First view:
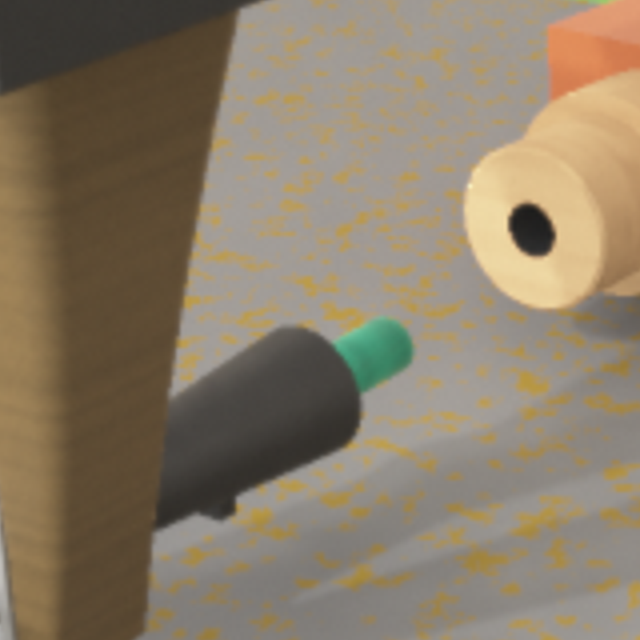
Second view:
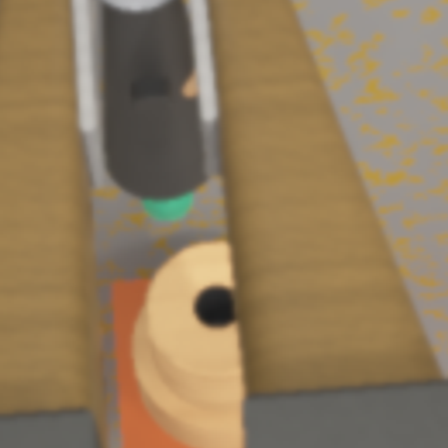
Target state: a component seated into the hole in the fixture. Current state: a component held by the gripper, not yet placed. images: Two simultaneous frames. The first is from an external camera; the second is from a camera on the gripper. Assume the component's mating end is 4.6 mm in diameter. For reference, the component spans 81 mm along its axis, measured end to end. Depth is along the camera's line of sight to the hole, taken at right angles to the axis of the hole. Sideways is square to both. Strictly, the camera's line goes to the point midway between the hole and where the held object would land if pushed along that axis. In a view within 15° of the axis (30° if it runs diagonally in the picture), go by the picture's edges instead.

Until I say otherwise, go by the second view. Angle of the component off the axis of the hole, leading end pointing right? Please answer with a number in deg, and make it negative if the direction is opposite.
0
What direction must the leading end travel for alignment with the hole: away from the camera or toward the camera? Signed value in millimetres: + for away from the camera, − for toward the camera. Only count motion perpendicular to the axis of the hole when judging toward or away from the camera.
-1
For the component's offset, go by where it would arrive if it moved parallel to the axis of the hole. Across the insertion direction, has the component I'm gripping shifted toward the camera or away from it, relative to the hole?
It has shifted away from the camera.
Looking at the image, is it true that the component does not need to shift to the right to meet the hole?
No
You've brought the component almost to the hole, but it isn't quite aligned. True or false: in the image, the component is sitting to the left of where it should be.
True
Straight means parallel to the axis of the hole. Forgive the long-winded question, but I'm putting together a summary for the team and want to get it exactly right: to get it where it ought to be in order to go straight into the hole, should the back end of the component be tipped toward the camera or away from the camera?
Toward
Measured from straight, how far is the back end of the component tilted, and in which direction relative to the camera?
2°, away from the camera
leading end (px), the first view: (391, 343)
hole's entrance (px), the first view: (531, 230)
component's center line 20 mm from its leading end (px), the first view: (213, 441)
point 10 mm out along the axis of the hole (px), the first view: (459, 265)
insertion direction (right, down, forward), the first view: [0.48, -0.31, 0.82]
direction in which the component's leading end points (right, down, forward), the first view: [0.47, -0.33, 0.82]
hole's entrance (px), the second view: (217, 306)
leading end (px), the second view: (167, 199)
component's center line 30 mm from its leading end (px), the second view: (145, 24)
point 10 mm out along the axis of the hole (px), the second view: (214, 267)
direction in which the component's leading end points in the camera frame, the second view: [0.12, 0.50, 0.86]
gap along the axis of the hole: 23 mm
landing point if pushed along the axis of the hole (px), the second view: (179, 297)
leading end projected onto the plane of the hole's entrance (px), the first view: (568, 253)
